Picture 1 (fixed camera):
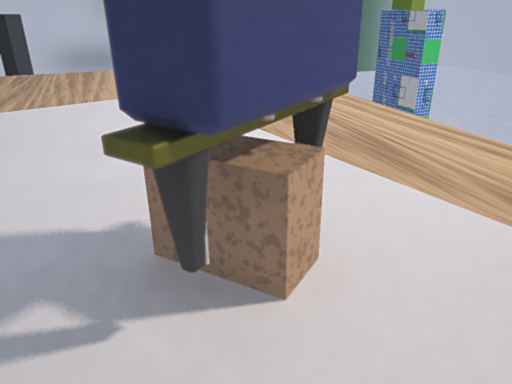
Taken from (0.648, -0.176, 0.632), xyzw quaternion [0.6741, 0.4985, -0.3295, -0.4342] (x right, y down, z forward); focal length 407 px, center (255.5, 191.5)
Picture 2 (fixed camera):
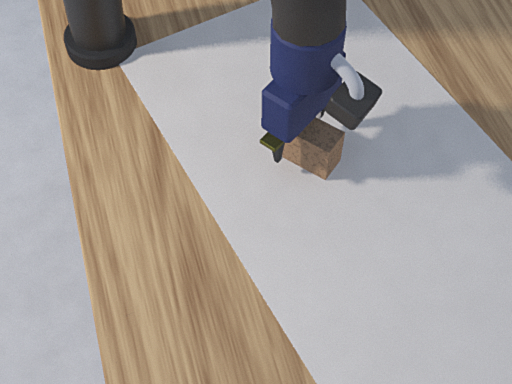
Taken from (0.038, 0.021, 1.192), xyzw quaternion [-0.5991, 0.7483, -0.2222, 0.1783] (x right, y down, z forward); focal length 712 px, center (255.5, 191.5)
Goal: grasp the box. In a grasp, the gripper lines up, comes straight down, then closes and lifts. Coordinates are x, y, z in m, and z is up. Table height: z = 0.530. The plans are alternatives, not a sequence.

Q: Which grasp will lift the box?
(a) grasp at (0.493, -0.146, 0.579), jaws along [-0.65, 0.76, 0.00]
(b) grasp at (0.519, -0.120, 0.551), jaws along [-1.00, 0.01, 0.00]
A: (a)

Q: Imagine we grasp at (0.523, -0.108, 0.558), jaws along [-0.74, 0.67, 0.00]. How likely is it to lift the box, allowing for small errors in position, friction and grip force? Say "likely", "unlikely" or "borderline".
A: unlikely

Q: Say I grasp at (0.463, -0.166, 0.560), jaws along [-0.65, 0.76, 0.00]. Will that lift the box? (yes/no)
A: no

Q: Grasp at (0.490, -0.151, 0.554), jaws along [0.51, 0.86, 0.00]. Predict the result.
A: A finger hits the box on the way in.

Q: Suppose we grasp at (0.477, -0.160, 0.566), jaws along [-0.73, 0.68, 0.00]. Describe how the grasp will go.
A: It's held firmly, and lifts cleanly.

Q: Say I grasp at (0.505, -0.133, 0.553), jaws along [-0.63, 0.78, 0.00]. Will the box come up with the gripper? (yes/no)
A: yes

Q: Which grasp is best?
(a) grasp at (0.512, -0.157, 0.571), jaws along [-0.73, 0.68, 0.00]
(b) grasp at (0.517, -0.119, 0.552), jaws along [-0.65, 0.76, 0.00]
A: (b)
